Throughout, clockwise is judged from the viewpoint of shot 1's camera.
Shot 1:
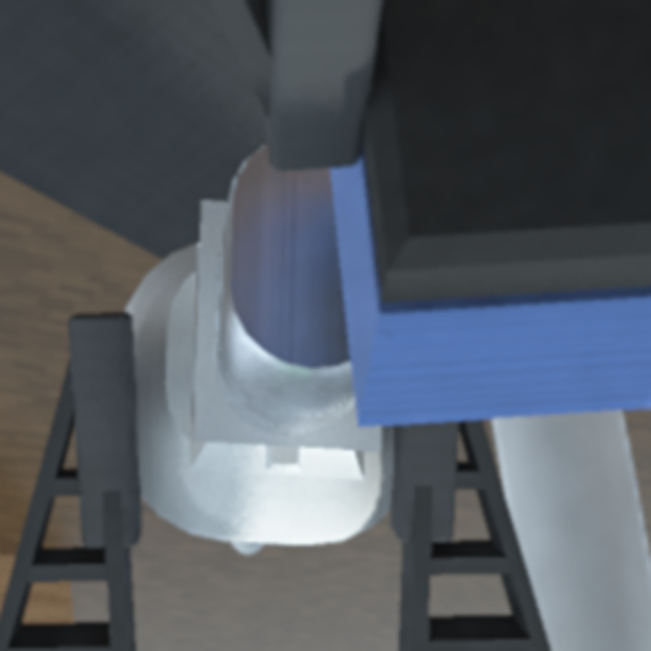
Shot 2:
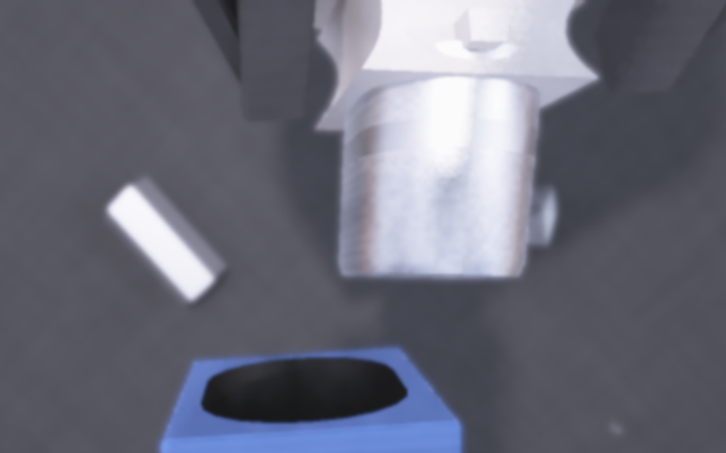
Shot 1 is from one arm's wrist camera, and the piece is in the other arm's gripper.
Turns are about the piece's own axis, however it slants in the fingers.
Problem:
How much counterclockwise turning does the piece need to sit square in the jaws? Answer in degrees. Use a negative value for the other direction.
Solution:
3
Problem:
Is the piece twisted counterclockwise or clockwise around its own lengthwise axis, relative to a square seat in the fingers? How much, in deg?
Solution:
Clockwise, 3 degrees
